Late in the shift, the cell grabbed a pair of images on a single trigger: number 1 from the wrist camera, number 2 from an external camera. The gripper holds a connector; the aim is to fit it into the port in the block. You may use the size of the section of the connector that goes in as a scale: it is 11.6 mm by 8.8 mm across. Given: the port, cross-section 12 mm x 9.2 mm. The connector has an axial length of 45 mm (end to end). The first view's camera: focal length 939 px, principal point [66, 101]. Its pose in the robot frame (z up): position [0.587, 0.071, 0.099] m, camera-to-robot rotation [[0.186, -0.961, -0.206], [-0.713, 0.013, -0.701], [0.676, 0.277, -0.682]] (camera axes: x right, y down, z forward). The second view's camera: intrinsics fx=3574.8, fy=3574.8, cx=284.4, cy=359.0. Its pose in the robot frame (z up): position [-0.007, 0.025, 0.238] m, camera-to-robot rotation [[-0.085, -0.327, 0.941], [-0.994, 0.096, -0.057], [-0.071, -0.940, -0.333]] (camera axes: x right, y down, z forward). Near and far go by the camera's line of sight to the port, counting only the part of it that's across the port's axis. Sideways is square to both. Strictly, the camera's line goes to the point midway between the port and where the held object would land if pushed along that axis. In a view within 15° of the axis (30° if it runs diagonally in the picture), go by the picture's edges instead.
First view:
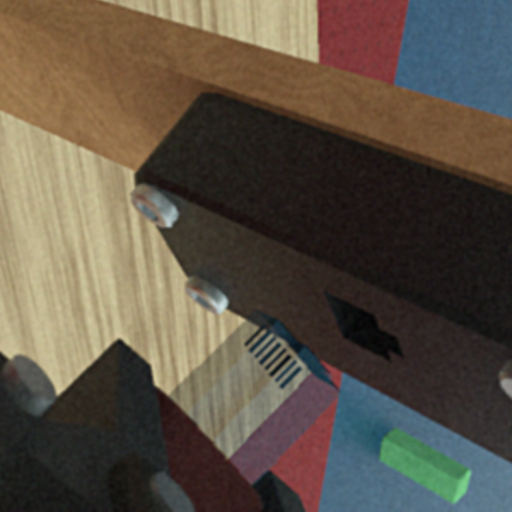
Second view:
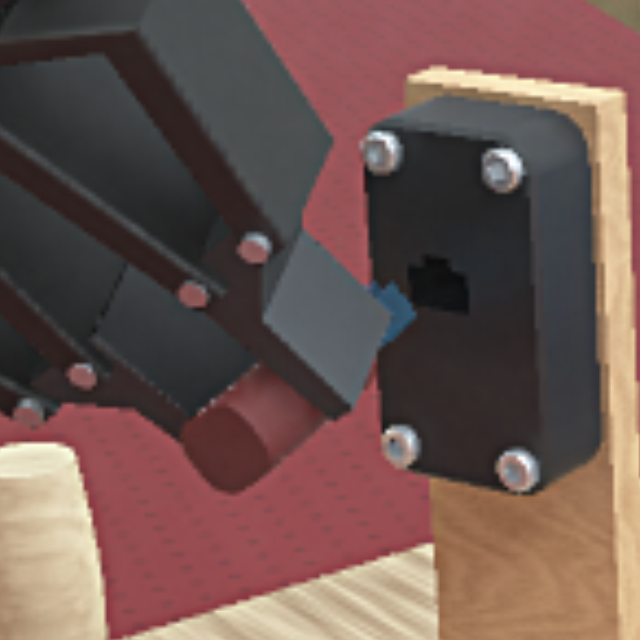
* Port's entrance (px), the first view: [358, 326]
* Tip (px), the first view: [298, 349]
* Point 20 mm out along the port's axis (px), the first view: [267, 464]
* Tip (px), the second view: [386, 312]
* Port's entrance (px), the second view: [438, 289]
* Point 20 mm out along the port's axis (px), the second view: [365, 326]
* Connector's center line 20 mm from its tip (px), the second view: [316, 372]
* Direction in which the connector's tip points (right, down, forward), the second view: [0.58, -0.48, 0.66]
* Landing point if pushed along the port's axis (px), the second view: [414, 298]
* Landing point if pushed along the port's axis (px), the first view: [332, 298]
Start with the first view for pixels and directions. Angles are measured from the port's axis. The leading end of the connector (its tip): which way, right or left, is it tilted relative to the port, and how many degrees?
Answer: Right, 9.7°
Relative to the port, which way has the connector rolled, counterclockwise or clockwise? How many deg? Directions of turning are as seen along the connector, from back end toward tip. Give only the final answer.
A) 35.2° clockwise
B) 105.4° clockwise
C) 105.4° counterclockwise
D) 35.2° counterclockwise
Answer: D
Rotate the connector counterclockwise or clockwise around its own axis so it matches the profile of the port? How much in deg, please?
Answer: 35.2° clockwise
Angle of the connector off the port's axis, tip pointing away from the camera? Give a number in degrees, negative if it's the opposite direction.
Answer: -5.4
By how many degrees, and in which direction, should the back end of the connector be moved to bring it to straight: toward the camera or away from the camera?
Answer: 5.4°, toward the camera
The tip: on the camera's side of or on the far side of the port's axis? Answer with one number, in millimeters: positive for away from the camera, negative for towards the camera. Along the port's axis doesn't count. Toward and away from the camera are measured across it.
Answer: -3.6
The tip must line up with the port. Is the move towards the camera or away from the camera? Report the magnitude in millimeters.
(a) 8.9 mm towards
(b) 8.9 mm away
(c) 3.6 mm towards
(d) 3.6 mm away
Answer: d
